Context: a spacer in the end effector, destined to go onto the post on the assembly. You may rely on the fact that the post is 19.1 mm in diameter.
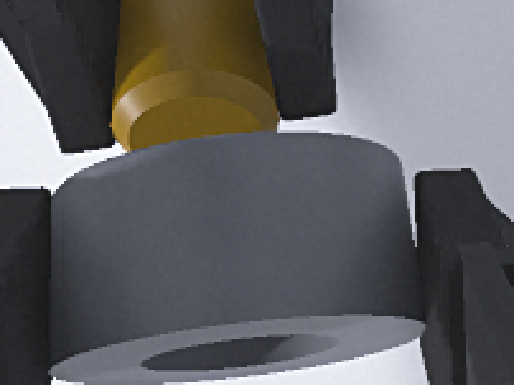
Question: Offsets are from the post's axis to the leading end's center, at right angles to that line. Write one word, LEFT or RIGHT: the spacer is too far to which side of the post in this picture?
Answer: RIGHT

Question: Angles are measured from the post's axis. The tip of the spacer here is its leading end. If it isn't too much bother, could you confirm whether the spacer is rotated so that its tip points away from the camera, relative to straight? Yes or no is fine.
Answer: No

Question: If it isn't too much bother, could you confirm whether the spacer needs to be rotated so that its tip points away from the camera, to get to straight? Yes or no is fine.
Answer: Yes

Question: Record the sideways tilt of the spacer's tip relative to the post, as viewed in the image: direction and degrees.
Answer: Left, 4°

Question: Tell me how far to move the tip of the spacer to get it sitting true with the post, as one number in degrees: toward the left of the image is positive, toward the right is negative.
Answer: -4°

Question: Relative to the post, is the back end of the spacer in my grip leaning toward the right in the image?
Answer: Yes
